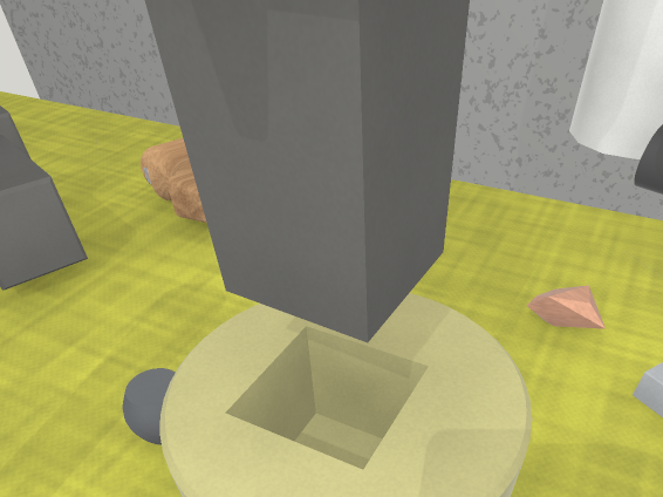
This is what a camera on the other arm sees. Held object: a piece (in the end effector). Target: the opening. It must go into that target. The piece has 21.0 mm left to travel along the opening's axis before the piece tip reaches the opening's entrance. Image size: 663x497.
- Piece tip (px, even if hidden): (338, 275)
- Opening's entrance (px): (331, 388)
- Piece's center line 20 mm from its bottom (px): (331, 175)
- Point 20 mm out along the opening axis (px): (325, 312)
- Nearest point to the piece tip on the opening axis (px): (324, 308)
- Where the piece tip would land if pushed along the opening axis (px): (342, 355)
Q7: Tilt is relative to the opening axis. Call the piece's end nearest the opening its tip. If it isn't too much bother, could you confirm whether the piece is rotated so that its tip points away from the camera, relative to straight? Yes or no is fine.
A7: Yes
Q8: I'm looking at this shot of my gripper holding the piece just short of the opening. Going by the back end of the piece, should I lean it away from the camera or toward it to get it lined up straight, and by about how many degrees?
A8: Away from the camera, 1.9°
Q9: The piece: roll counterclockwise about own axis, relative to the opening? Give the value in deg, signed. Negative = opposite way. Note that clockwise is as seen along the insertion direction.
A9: -2.8
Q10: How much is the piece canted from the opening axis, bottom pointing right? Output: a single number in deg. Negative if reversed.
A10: 1.2
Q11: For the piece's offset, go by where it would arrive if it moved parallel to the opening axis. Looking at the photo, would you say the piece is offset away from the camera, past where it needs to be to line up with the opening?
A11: Yes
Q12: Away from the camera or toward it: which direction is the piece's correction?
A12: Toward the camera.
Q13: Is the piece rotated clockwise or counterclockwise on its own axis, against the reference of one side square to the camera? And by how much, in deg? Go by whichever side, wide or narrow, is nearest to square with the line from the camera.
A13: 34.2 degrees clockwise
